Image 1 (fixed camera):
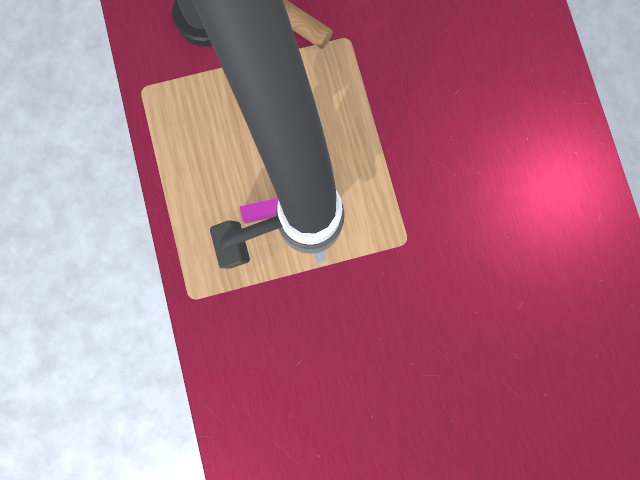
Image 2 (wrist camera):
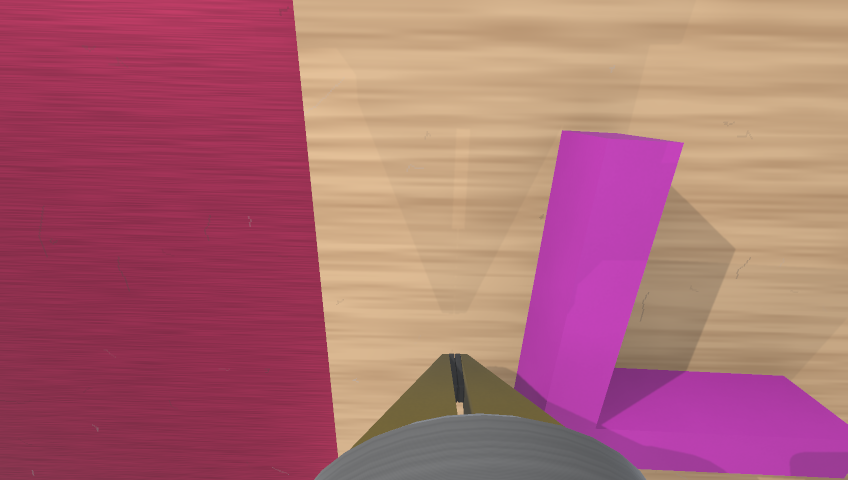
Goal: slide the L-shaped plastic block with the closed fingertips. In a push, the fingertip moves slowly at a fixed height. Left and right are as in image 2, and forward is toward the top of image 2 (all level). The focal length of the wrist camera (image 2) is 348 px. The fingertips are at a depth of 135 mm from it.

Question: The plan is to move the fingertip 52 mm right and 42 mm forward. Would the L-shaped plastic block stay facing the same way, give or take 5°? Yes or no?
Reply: No

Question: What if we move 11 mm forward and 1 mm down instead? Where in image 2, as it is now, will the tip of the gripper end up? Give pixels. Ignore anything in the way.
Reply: (455, 336)

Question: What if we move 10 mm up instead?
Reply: (456, 380)

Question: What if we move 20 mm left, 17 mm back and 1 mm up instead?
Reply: (404, 395)

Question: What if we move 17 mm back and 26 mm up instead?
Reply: (458, 456)
